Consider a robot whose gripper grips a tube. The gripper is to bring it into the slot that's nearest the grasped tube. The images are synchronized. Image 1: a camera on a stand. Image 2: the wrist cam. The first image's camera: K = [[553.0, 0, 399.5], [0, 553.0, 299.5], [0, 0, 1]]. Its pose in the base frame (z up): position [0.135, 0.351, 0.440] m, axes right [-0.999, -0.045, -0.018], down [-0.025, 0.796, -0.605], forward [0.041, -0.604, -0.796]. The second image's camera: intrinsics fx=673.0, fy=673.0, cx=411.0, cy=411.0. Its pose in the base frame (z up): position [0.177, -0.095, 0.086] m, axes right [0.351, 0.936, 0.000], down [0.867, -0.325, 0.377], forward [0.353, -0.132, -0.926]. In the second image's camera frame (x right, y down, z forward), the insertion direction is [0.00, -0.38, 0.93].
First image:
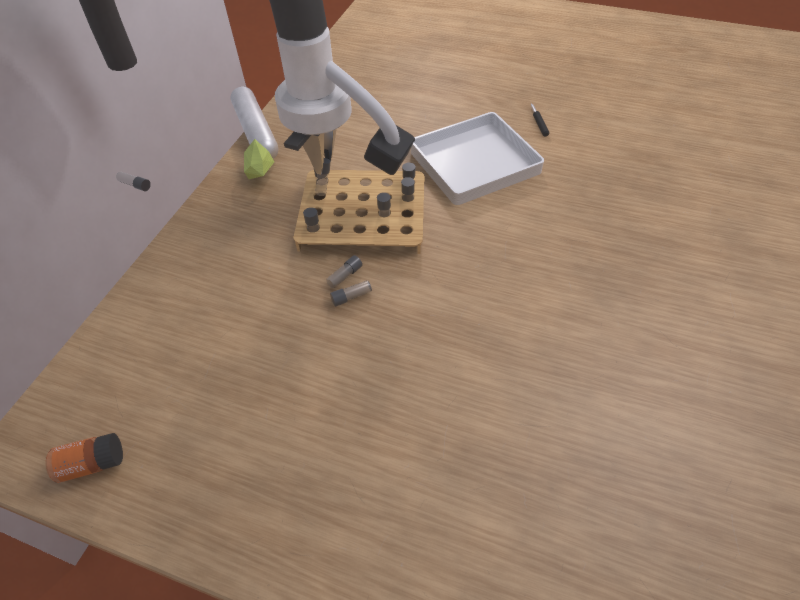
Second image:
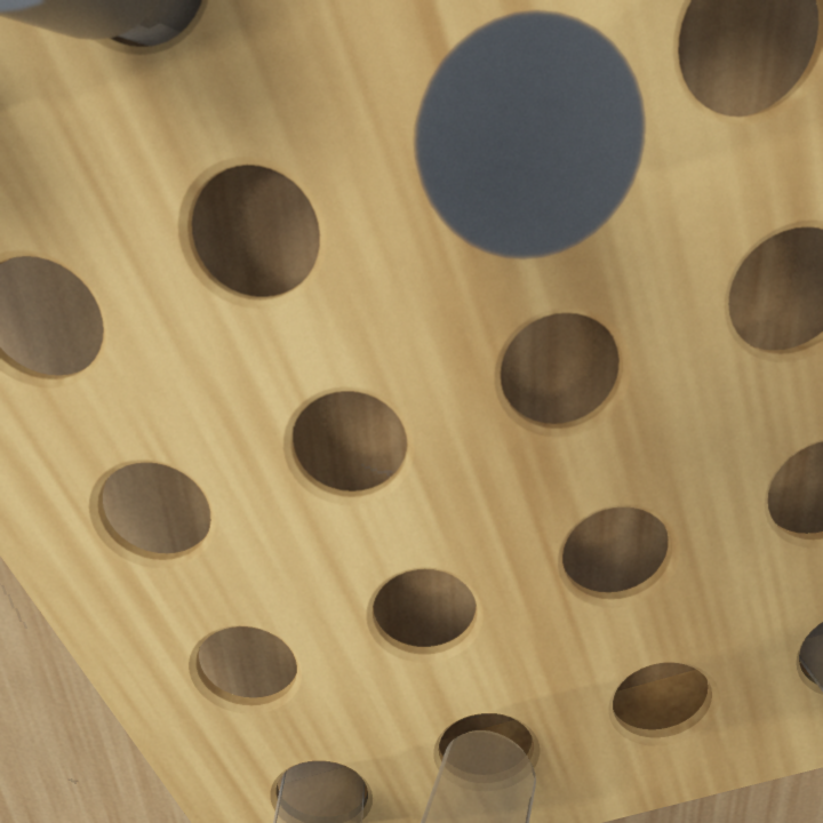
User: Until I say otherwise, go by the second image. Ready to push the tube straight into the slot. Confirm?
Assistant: Not yet. Swing the tube's tail end 17 degrees to the right and 7 degrees further from the camera, pivoting on its leading end. Shift the tube 2.3 mm further from the camera. Then slide it straight in.
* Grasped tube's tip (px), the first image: (320, 193)
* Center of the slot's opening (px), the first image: (319, 195)
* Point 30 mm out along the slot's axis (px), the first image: (315, 174)
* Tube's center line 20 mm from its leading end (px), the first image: (322, 177)
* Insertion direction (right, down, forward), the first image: [0.02, 0.60, 0.80]
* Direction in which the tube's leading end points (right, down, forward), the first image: [-0.17, 0.78, 0.61]
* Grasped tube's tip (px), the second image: (490, 765)
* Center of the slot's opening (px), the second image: (486, 753)
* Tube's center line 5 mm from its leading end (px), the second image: (482, 795)
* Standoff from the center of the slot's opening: 3.9 mm
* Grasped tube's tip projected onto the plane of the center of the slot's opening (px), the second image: (487, 741)
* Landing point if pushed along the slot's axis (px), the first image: (321, 196)
